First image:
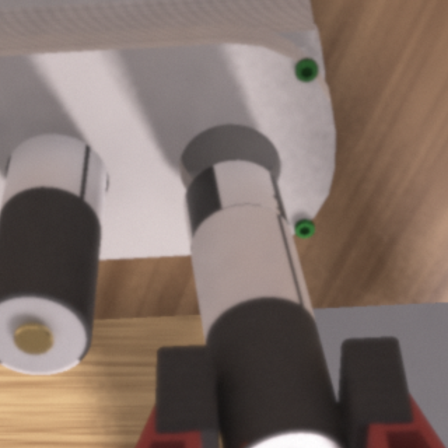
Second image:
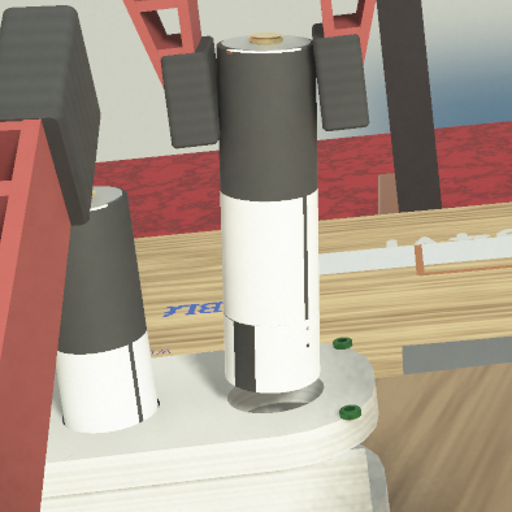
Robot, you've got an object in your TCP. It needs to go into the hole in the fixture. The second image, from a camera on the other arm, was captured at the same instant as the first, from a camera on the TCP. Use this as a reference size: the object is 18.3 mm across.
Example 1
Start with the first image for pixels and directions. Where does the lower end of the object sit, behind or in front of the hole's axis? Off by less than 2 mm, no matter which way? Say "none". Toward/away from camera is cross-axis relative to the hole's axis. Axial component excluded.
Behind
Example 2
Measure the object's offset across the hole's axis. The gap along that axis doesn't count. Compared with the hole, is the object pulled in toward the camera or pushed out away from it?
Pushed out
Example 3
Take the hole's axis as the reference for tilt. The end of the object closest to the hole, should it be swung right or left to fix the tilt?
It should be swung right.
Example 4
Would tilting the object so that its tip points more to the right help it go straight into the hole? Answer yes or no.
yes
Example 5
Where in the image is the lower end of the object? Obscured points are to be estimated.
(231, 200)
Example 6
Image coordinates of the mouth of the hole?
(230, 169)
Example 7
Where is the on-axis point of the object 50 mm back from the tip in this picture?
(273, 396)
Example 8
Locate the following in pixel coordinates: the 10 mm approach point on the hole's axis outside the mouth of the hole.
(231, 200)
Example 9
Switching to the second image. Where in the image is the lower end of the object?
(272, 374)
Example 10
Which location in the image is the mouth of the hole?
(275, 391)
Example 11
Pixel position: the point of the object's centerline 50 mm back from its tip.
(267, 121)
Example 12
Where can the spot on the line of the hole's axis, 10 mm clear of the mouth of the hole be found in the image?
(269, 343)
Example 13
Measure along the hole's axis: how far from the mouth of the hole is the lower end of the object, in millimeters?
5 mm
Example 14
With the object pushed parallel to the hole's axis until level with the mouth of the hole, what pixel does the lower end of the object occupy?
(275, 399)
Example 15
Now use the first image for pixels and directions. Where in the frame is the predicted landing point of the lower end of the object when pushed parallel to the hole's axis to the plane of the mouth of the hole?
(231, 184)
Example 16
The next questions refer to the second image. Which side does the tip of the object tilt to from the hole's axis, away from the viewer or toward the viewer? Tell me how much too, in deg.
Away, 1°
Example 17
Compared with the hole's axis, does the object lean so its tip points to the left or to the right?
Left
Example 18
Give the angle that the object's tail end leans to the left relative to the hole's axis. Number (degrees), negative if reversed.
-6
